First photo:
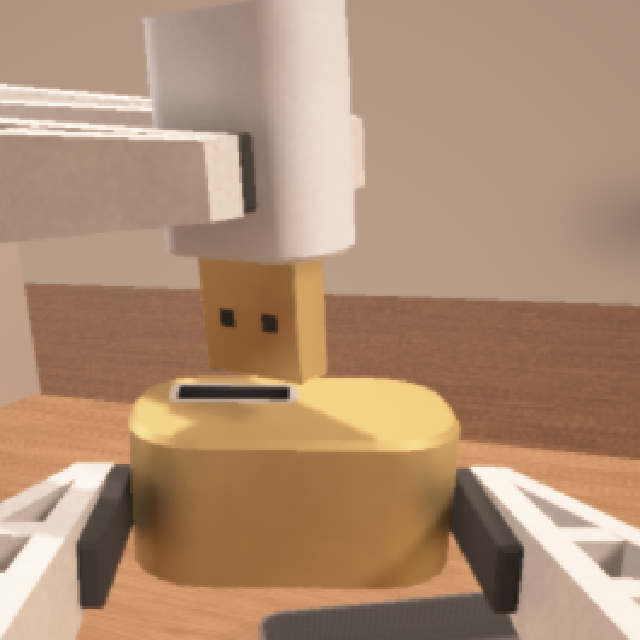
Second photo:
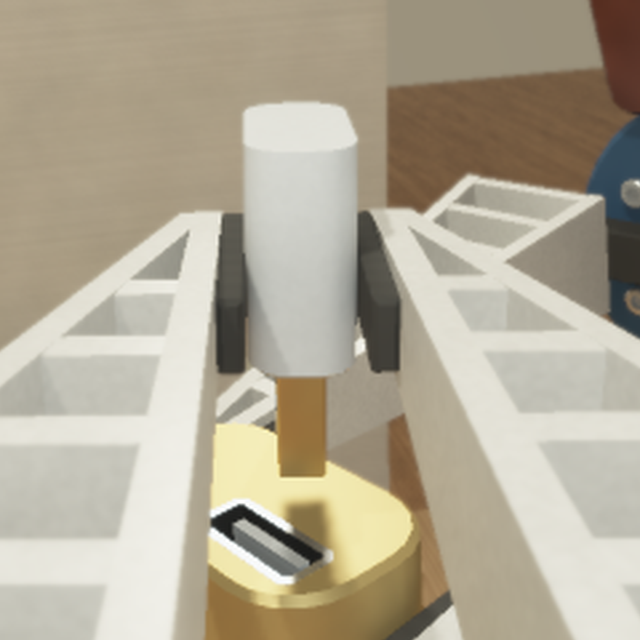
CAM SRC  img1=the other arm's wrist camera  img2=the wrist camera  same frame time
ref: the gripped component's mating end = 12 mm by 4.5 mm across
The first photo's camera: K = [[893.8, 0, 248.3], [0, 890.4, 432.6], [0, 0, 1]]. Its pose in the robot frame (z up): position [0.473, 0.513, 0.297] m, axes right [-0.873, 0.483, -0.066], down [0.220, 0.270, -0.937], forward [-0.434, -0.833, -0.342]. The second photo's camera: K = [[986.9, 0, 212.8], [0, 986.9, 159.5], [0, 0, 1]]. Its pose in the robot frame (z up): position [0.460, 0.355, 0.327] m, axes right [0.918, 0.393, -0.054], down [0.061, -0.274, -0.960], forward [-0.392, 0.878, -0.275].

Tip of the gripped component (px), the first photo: (266, 370)
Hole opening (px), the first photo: (233, 392)
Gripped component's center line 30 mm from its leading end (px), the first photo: (243, 46)
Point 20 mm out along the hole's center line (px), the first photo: (233, 208)
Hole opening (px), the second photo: (262, 538)
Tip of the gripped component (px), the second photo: (299, 444)
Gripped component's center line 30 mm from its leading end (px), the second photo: (297, 156)
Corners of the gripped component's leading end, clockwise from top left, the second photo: (275, 413), (318, 413), (326, 478), (278, 479)
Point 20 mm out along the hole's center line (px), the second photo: (246, 338)
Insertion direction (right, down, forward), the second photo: [0.08, 0.98, 0.21]
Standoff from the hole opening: 5 mm
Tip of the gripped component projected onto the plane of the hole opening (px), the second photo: (302, 490)
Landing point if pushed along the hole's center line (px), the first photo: (266, 419)
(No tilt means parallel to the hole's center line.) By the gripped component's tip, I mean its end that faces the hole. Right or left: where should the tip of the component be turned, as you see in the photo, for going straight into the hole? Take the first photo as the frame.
left
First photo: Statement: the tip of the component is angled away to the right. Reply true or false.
true
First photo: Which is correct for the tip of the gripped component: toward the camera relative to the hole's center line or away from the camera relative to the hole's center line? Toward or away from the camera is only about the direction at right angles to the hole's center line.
Toward
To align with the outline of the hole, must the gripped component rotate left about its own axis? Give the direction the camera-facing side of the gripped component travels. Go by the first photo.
No
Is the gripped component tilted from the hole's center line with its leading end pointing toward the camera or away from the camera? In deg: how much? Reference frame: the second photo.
Away, 4°
